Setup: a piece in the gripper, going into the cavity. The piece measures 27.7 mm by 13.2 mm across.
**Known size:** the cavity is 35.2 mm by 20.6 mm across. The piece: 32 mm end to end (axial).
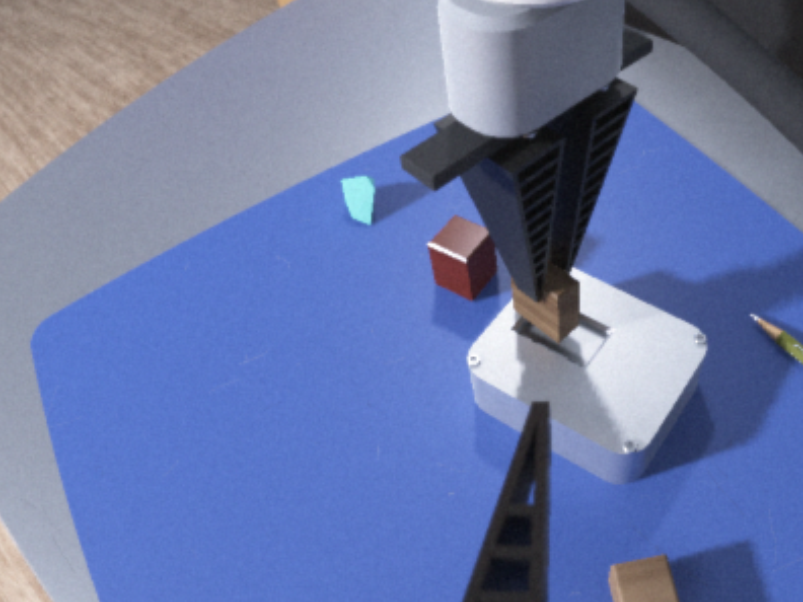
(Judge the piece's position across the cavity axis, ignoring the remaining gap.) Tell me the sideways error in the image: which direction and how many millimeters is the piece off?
Left, 7.2 mm
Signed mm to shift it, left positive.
-7.2 mm
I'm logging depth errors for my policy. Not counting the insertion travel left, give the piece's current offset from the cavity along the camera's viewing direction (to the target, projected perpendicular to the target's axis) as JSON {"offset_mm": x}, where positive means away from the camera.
{"offset_mm": 6.0}
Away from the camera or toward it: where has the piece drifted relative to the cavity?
Away from it
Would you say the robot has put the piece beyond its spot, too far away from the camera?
Yes
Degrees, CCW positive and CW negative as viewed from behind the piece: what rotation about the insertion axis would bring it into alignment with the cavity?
10°
